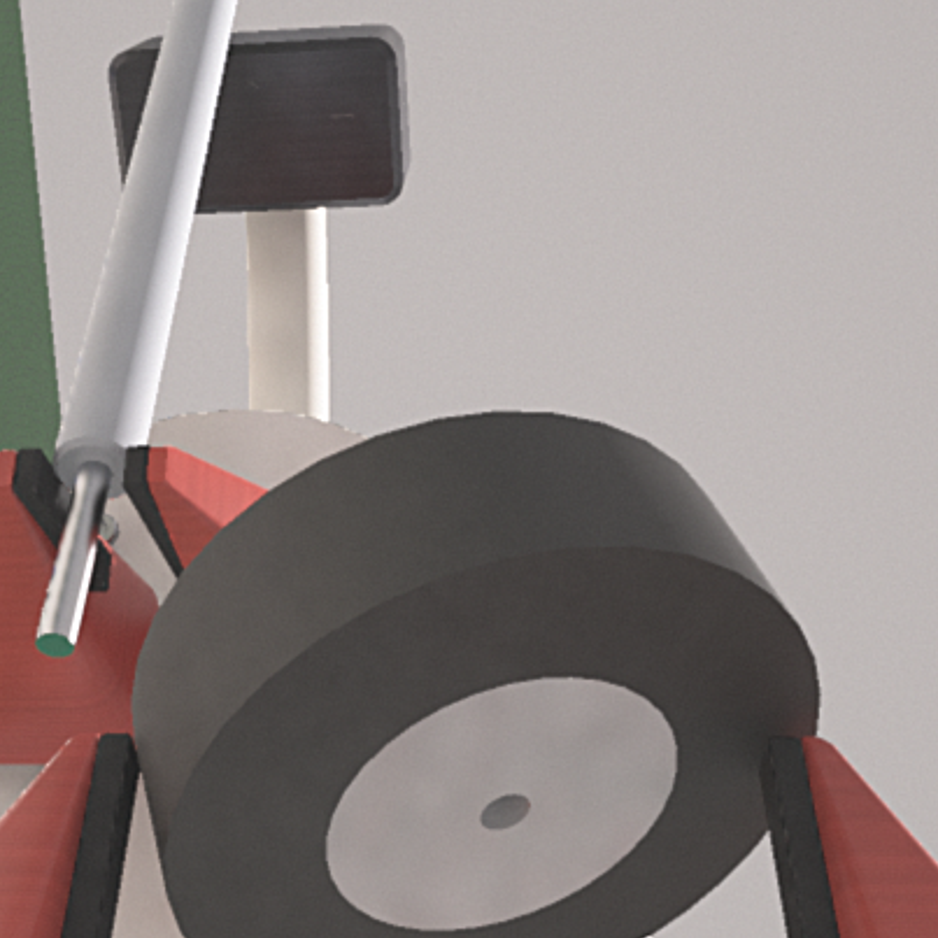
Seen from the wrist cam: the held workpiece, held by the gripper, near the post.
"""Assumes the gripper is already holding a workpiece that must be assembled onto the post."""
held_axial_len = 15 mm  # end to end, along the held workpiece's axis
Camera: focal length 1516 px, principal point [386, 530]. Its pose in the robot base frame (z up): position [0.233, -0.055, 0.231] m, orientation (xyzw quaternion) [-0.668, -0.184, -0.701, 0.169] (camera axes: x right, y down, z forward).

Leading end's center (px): [439, 661]
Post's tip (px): [54, 645]
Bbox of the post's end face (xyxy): [35, 632, 74, 657]
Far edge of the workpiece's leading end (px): [403, 861]
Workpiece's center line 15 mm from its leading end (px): [504, 810]
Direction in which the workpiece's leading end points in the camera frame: [-0.27, -0.62, 0.74]
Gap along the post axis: 9 mm
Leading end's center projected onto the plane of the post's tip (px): [440, 570]
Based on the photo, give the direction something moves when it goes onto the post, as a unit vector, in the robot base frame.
[0.26, 0.97, 0.03]
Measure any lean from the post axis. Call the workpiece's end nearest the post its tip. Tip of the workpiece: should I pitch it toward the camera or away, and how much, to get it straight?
Toward, 9°
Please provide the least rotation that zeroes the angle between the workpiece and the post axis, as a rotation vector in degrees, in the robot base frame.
[16, -5, 7]
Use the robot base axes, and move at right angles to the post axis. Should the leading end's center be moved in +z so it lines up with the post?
No
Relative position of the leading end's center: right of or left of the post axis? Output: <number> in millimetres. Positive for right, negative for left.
31
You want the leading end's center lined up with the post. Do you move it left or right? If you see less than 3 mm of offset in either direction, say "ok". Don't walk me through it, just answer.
Left
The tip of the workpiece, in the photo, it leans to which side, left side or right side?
left
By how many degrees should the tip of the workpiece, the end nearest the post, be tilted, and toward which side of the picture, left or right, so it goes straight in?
16° to the right
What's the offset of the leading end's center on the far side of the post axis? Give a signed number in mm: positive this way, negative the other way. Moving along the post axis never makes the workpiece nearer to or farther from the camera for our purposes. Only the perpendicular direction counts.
-15
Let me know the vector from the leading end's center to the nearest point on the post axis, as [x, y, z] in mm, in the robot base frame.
[12.1, -2.1, -32.2]
